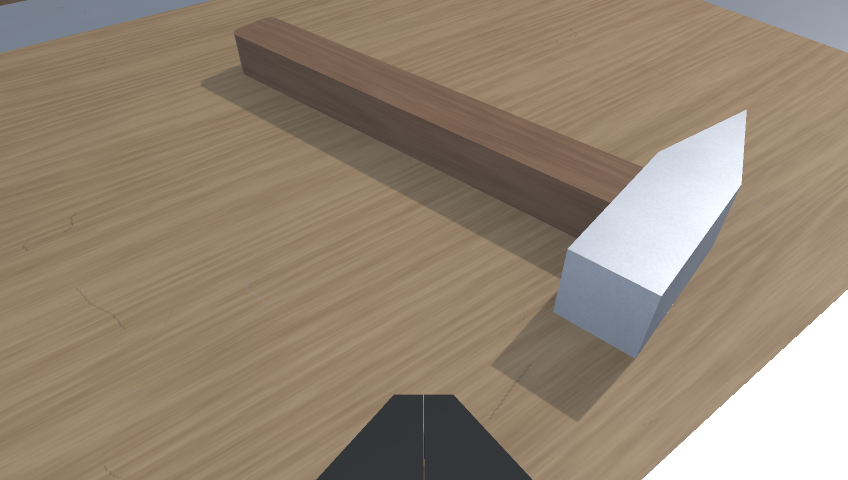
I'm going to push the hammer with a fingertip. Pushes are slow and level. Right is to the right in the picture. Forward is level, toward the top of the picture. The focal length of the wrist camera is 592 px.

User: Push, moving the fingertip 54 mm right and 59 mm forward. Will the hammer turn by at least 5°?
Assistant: No
